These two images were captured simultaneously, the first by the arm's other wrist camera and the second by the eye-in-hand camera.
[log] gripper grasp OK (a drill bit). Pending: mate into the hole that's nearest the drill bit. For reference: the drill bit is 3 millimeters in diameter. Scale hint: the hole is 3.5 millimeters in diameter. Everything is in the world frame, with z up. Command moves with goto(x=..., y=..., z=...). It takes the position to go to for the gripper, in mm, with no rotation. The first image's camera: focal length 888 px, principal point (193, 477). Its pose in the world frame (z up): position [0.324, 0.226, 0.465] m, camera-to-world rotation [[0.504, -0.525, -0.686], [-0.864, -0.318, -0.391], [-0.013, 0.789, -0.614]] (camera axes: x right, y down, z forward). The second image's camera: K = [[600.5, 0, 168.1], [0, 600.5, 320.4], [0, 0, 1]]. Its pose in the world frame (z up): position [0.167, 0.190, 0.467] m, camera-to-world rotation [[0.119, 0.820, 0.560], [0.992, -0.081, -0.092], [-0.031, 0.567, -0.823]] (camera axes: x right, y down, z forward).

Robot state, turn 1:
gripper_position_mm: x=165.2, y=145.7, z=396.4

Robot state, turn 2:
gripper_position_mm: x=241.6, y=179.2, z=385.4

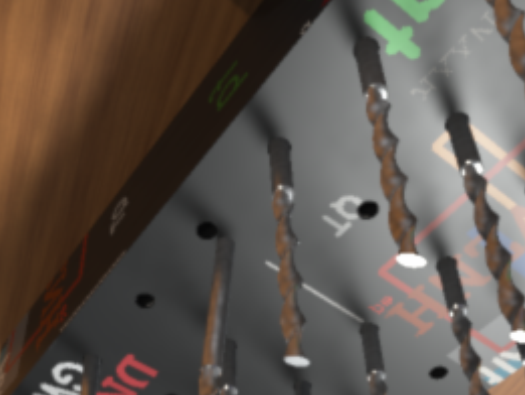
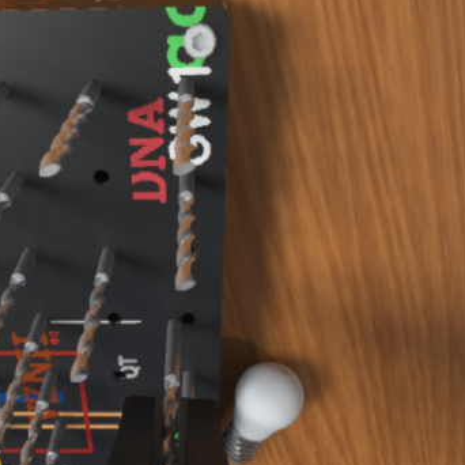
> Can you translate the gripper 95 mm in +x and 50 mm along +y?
goto(x=336.6, y=229.2, z=385.4)
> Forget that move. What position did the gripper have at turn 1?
x=165.2, y=145.7, z=396.4
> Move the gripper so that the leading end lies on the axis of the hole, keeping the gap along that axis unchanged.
goto(x=241.2, y=182.6, z=385.4)
